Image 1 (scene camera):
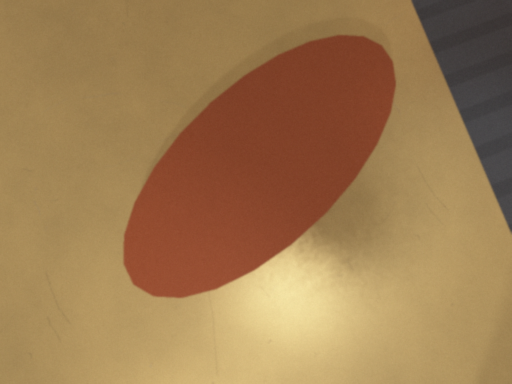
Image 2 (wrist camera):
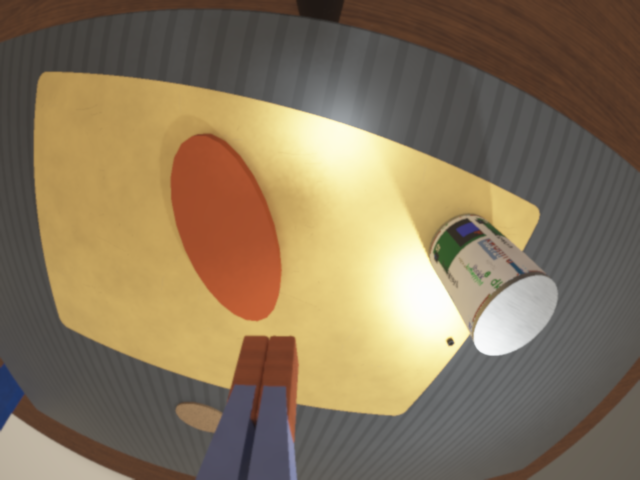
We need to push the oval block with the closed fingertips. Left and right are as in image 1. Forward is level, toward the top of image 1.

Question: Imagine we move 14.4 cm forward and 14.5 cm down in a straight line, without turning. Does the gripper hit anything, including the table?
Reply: No
